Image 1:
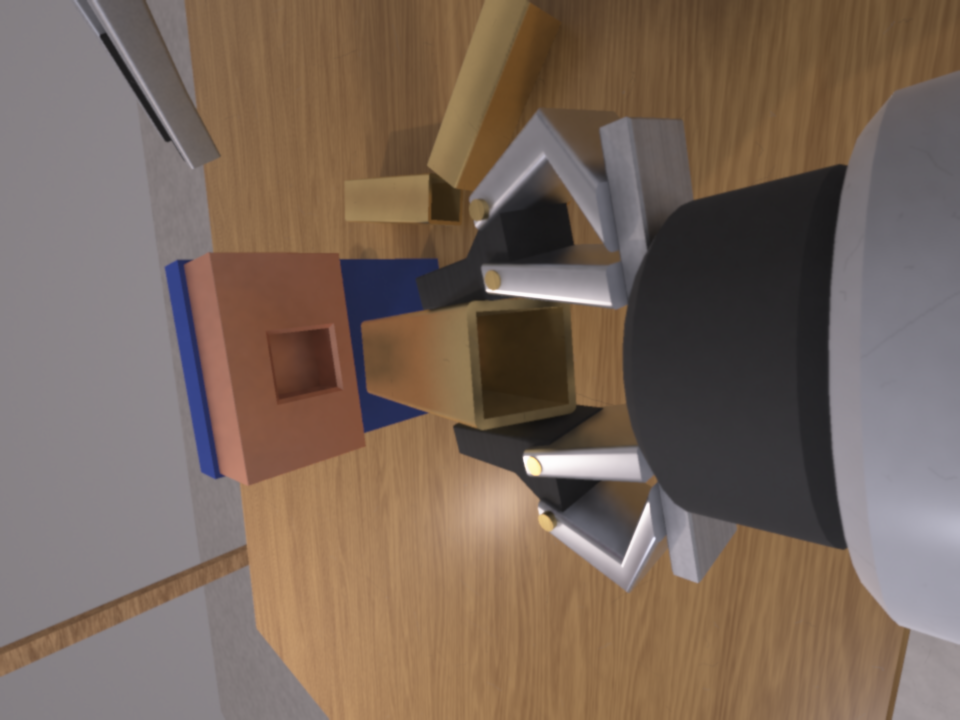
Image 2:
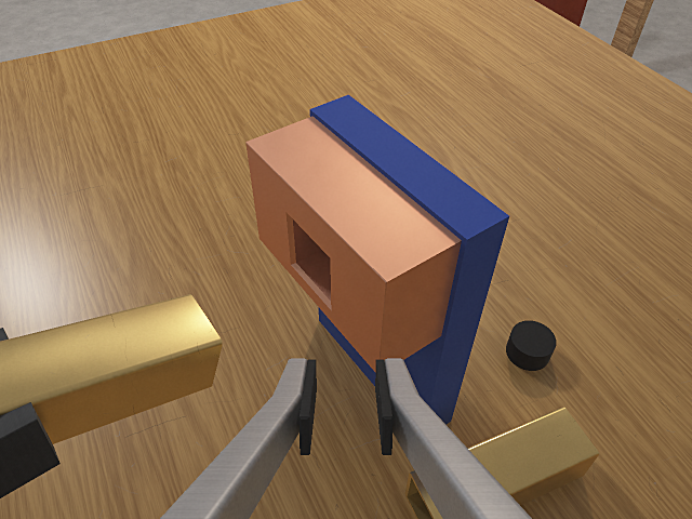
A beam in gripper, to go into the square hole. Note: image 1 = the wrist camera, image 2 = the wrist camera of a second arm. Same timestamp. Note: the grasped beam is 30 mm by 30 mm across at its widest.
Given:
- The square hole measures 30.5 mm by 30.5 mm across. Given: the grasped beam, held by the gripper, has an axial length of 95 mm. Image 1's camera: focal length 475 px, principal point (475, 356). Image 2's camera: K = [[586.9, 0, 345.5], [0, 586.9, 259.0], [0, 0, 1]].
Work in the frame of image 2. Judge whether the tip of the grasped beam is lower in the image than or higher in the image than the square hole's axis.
lower
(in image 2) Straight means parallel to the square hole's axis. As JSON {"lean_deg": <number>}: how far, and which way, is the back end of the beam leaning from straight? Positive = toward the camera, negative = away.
{"lean_deg": 15}
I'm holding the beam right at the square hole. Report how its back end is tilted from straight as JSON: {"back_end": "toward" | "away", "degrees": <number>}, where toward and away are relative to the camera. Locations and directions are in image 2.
{"back_end": "toward", "degrees": 15}
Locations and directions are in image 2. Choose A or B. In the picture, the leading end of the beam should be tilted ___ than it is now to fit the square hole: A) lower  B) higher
B
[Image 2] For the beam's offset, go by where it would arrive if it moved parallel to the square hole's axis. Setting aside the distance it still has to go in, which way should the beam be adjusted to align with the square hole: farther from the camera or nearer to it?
Nearer
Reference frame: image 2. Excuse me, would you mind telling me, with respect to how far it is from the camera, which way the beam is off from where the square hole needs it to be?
Too far from the camera
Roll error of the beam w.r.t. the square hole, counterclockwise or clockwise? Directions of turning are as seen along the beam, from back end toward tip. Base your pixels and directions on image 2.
clockwise
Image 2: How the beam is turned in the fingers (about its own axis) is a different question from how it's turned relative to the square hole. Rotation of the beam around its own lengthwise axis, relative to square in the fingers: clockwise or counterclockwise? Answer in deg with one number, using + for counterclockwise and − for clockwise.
-11
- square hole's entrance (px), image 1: (306, 362)
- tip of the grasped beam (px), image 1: (399, 354)
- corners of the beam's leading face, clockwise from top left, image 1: (360, 320), (429, 316), (434, 385), (367, 394)
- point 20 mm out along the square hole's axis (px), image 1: (327, 362)
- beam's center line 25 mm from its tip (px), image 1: (420, 355)
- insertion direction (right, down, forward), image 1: [-0.72, 0.01, 0.70]
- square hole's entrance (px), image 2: (308, 261)
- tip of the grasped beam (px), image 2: (200, 340)
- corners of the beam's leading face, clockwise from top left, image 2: (189, 291), (223, 342), (211, 388), (180, 339)
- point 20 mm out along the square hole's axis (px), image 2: (270, 281)
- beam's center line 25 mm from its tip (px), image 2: (142, 358)
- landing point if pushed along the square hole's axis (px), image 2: (311, 282)
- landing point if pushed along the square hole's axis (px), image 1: (331, 356)
